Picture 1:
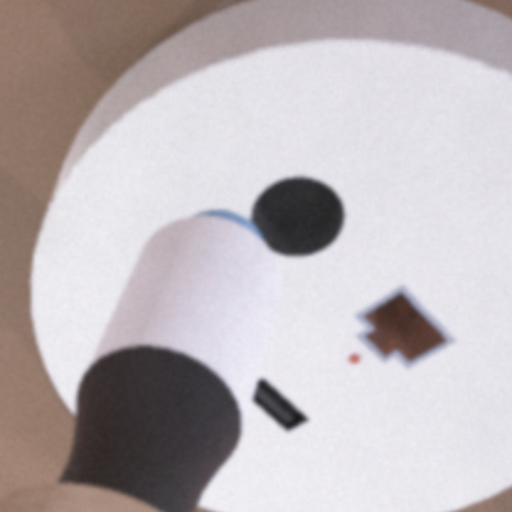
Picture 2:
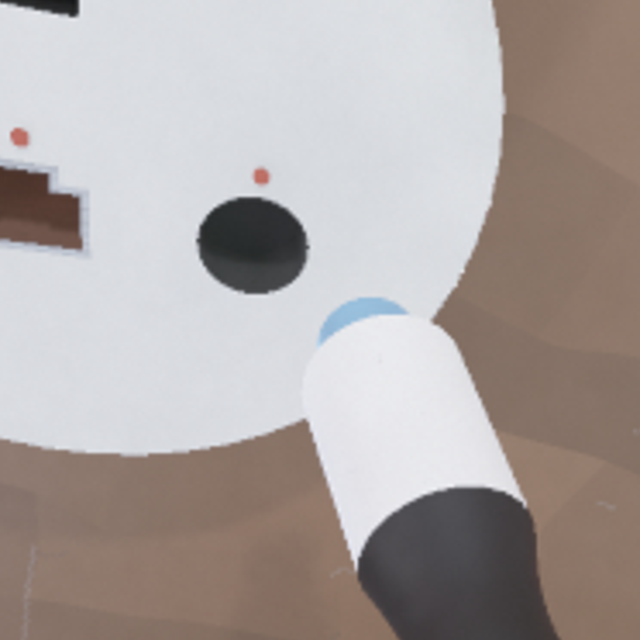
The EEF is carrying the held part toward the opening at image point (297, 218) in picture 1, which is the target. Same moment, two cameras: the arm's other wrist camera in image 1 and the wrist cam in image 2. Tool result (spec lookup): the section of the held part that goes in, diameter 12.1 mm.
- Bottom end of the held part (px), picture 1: (220, 248)
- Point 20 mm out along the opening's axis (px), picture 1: (287, 303)
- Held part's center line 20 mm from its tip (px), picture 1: (187, 336)
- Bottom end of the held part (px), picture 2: (366, 338)
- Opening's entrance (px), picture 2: (253, 247)
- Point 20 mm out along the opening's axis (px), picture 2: (267, 352)
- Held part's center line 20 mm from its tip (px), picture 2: (409, 453)
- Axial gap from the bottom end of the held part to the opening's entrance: 18.1 mm
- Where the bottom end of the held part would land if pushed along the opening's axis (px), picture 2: (347, 245)
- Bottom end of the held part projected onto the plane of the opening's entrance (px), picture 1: (233, 173)
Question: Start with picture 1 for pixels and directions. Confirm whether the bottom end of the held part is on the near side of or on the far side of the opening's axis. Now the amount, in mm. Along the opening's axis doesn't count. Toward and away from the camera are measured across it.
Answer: Near side, 6.3 mm
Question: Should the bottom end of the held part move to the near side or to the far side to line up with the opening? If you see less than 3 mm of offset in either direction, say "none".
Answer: Far side
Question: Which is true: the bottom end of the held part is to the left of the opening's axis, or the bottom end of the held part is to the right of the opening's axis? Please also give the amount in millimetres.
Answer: Left, 9.9 mm
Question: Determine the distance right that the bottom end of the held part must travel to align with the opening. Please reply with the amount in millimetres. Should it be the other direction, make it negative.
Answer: 9.9
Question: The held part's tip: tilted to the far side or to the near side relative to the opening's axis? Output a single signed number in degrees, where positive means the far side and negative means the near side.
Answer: 3
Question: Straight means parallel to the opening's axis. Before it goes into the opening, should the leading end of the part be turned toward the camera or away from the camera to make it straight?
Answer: toward
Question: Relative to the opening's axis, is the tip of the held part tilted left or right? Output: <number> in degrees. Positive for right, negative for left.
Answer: 6
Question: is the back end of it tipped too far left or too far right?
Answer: left
